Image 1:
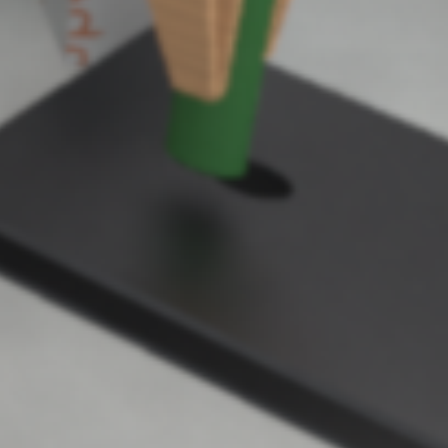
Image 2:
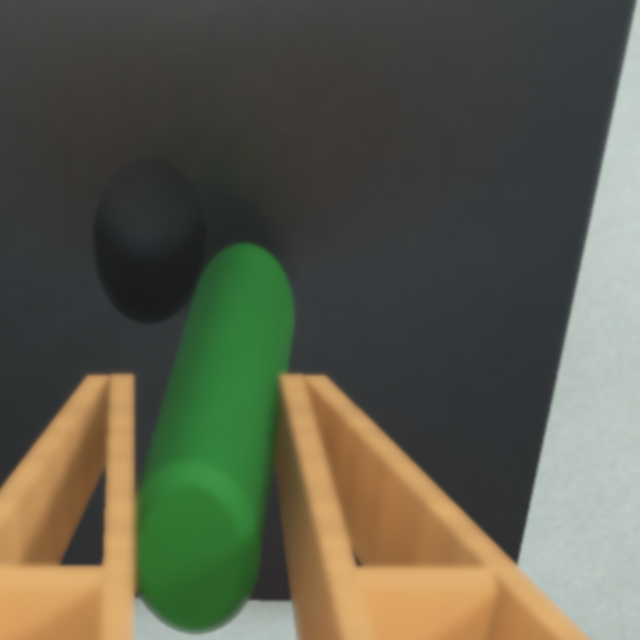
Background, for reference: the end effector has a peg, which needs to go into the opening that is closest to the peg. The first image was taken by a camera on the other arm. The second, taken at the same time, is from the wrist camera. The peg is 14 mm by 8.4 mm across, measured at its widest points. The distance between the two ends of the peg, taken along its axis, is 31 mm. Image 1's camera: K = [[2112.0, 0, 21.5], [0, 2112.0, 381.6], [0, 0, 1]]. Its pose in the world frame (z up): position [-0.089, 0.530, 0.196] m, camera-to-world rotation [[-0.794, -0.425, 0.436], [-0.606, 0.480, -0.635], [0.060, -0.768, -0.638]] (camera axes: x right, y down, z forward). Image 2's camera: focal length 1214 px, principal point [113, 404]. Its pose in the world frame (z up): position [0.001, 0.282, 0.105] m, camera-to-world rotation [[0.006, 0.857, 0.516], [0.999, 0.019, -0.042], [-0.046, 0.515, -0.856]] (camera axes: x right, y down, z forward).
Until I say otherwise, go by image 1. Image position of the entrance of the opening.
[249, 177]
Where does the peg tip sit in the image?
[203, 164]
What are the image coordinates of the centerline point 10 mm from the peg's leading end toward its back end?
[213, 104]
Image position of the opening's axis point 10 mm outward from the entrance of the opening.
[258, 124]
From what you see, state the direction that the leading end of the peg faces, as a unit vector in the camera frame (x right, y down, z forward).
[-0.11, 0.85, 0.52]
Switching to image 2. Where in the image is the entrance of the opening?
[149, 243]
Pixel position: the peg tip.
[243, 314]
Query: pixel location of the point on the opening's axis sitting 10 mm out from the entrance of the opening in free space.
[146, 295]
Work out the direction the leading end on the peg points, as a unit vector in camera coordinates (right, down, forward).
[0.19, -0.54, 0.82]
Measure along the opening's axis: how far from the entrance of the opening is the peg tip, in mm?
5 mm
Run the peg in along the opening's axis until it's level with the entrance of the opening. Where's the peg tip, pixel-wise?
[241, 290]
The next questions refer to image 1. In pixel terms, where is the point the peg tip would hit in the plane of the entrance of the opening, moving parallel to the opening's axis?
[199, 188]
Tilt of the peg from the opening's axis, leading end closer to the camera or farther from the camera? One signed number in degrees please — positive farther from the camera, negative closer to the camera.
-9
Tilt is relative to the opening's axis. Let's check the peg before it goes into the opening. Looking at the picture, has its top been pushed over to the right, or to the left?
Right
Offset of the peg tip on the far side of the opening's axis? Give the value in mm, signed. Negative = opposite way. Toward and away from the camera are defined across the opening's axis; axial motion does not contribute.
-5
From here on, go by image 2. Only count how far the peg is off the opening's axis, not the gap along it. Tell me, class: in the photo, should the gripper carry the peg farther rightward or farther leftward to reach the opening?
It should carry it farther leftward.
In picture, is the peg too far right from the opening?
Yes
